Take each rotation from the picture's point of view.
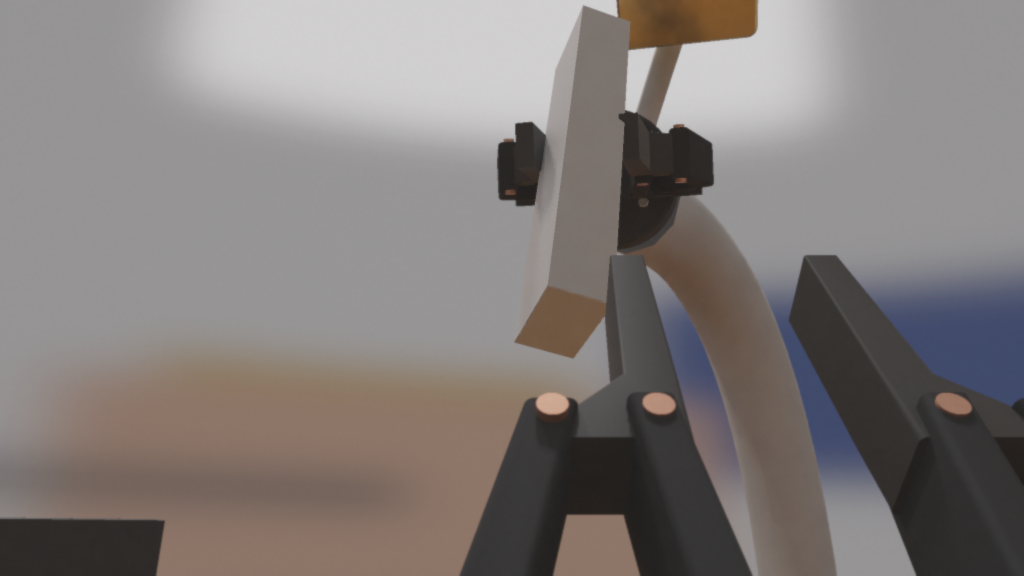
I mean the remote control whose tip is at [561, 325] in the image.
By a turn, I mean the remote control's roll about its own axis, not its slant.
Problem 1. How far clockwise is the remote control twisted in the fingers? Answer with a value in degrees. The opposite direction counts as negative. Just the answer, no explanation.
29
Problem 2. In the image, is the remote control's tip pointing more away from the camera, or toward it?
Toward
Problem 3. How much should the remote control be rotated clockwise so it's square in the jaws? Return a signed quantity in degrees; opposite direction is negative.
-29
